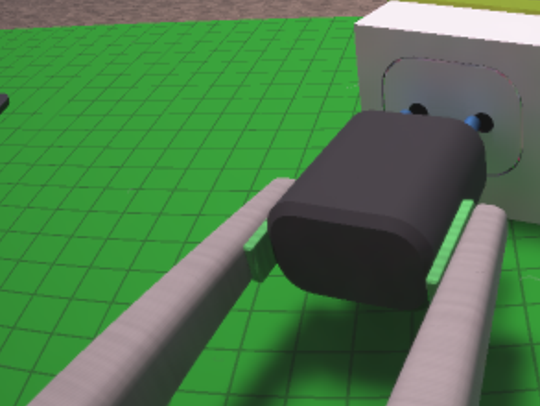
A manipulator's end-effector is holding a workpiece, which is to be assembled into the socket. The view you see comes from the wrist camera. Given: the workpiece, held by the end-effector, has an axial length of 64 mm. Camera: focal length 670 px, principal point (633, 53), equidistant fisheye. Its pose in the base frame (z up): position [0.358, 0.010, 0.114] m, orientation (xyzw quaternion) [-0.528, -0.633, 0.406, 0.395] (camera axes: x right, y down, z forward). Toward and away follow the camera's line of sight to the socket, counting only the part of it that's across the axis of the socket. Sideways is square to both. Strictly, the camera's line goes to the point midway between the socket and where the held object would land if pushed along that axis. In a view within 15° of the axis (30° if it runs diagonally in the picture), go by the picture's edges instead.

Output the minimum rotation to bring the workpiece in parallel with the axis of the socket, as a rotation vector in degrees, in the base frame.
[0, 0, -5]
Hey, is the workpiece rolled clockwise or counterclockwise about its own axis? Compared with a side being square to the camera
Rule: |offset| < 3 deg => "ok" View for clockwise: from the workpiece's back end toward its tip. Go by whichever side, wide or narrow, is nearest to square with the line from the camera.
Counterclockwise
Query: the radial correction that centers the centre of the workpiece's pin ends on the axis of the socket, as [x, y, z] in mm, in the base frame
[0.0, 2.6, 0.2]
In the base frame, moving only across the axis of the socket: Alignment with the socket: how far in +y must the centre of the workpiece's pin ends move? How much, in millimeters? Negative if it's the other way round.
2.6
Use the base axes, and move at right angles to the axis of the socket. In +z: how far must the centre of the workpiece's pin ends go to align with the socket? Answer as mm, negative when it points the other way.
0.2
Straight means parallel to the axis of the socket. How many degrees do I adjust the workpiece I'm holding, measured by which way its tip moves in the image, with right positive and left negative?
4°
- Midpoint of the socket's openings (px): (450, 118)
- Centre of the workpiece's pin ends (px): (439, 119)
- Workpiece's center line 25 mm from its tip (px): (409, 165)
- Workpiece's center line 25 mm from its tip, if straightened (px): (400, 164)
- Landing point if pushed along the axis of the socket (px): (441, 117)
